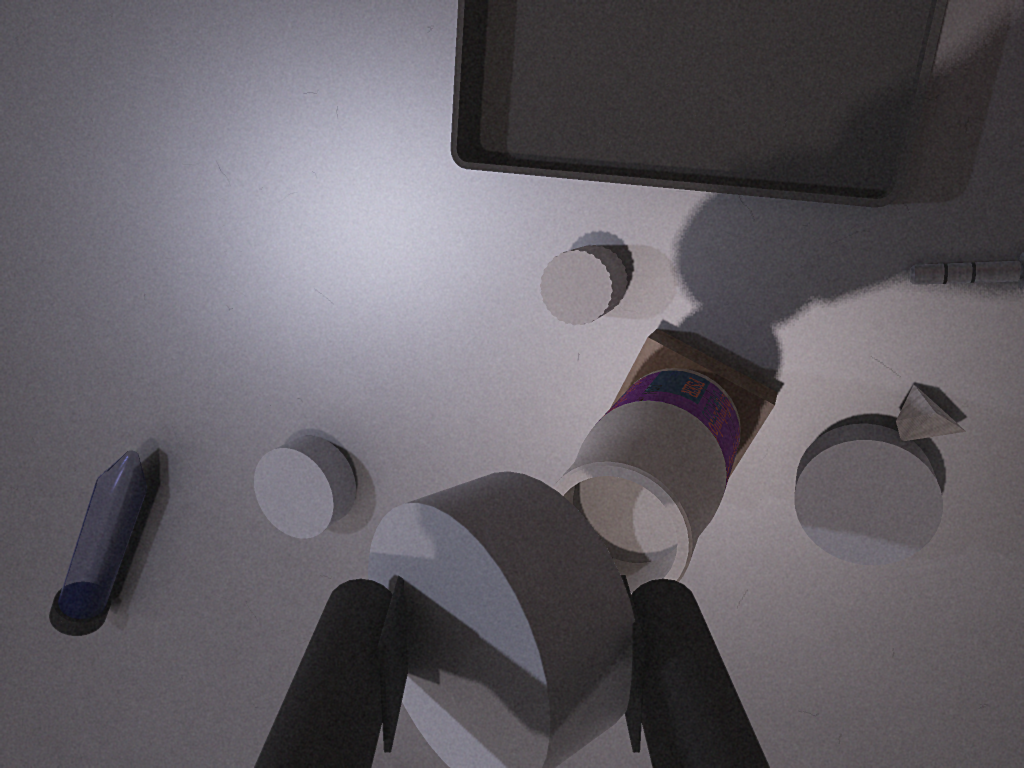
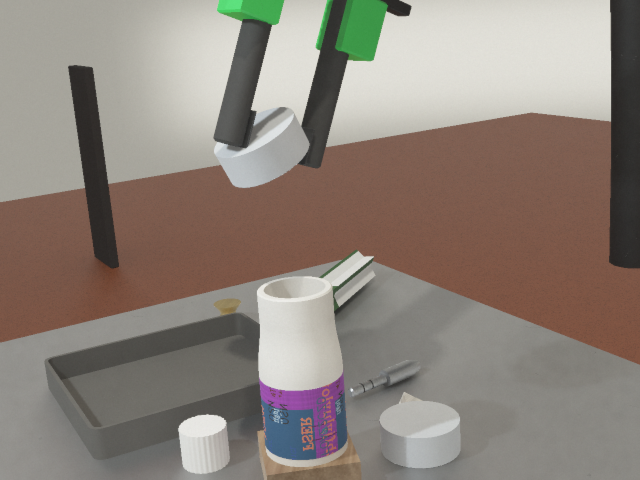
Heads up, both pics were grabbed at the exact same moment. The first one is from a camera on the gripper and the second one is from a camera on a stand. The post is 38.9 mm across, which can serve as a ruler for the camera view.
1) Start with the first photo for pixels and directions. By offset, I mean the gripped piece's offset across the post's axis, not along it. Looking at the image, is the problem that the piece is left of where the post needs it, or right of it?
It's right of it.

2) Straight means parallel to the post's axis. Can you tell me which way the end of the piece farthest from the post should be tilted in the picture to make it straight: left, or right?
Right

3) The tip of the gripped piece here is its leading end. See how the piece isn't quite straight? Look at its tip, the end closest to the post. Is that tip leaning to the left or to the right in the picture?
Right

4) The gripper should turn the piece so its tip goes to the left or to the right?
So the tip goes to the left.

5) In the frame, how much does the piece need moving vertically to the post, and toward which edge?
18.3 mm, toward the bottom edge
